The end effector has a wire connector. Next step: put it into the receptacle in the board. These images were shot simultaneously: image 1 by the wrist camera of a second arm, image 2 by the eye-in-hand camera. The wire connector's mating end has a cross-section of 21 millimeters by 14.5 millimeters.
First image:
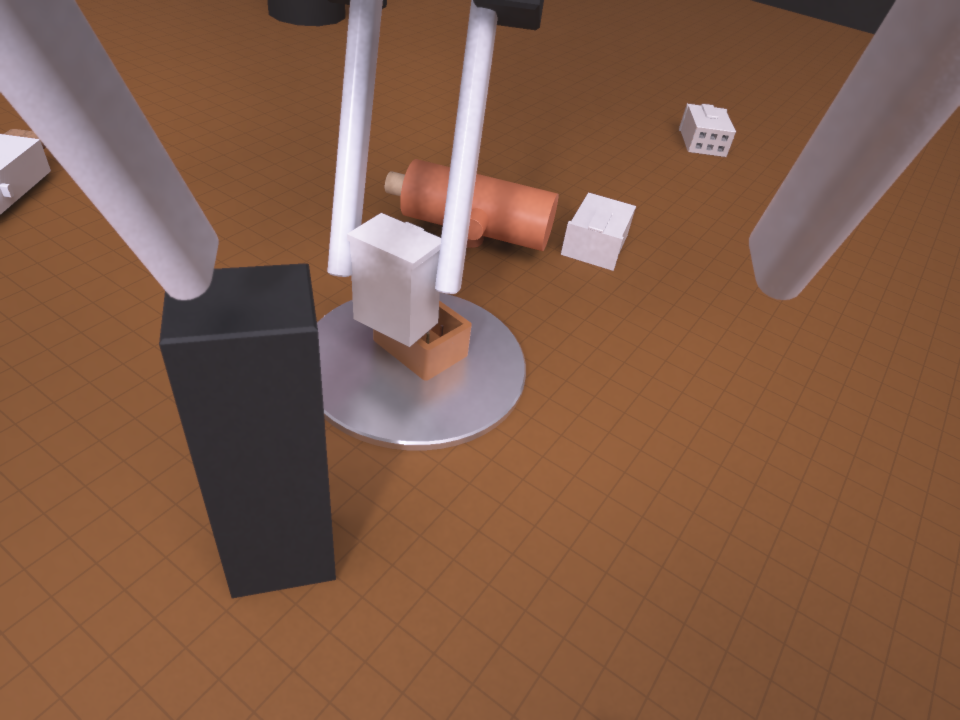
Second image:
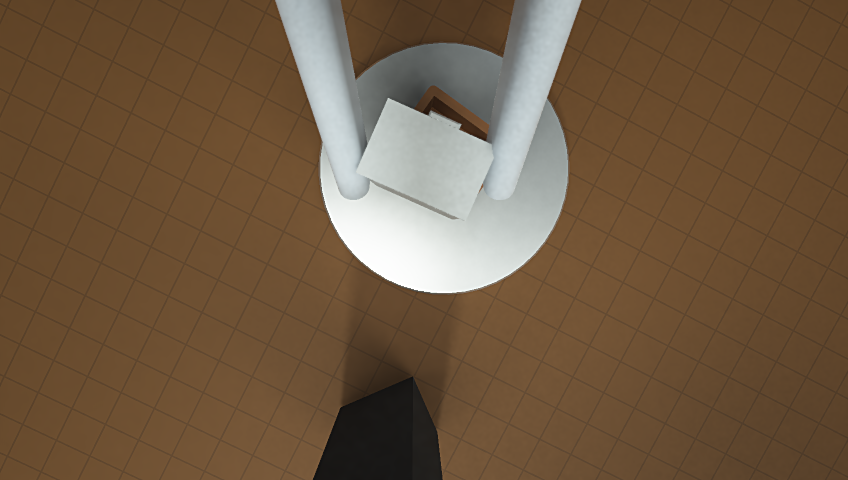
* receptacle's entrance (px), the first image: [422, 316]
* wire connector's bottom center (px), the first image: [396, 321]
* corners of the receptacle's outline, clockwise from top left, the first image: [381, 308], [417, 290], [463, 323], [428, 344]
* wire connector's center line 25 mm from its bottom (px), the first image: [396, 251]
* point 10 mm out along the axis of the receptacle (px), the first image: [424, 291]
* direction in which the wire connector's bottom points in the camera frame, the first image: [-0.09, 0.74, 0.66]
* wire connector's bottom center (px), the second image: [426, 176]
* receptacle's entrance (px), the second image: [451, 144]
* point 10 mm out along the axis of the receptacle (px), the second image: [454, 137]
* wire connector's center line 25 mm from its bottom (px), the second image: [426, 163]
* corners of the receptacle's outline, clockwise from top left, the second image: [434, 95], [502, 145], [468, 193], [399, 144]
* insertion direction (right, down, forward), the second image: [-0.02, -0.05, 1.00]
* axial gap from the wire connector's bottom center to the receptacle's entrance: 3 mm
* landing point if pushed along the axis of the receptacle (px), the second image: [425, 177]
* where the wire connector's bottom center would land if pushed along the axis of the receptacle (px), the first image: [395, 329]

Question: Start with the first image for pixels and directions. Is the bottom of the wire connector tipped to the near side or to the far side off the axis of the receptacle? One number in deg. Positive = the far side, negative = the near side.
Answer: -1.1

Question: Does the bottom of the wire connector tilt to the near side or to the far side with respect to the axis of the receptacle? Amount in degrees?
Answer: near side, 1.1°

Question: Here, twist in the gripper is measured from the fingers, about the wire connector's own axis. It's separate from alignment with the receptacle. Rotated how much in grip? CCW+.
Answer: -24.0°

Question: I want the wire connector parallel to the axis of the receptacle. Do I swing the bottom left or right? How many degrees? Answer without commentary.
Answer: left, 1.1°

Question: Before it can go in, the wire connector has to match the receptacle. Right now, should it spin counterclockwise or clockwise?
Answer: clockwise

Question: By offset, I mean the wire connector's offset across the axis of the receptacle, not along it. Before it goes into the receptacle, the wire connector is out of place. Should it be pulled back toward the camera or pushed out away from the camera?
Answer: Pushed out

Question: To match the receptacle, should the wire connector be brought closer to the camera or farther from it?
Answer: Farther
